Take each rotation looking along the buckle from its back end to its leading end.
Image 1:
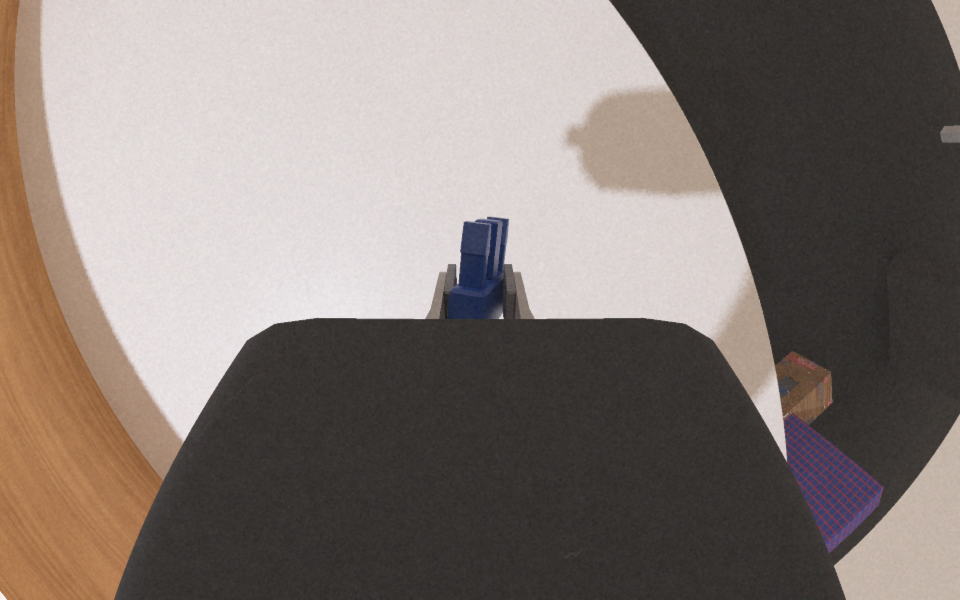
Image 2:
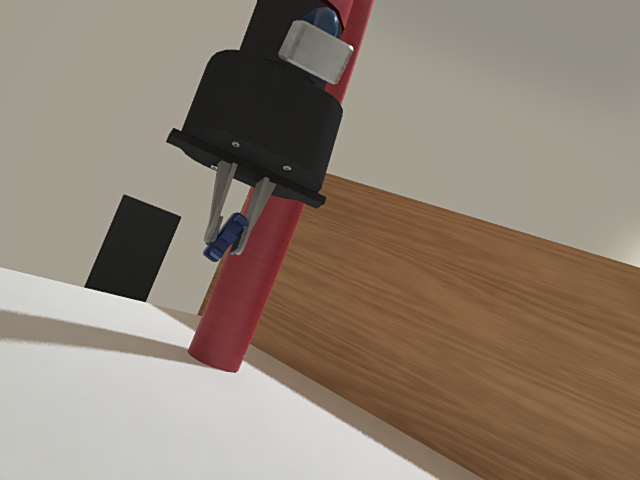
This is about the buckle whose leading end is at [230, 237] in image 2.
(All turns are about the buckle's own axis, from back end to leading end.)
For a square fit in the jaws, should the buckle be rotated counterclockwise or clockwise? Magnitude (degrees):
clockwise, 15°
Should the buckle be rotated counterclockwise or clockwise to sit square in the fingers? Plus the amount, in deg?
clockwise, 15°
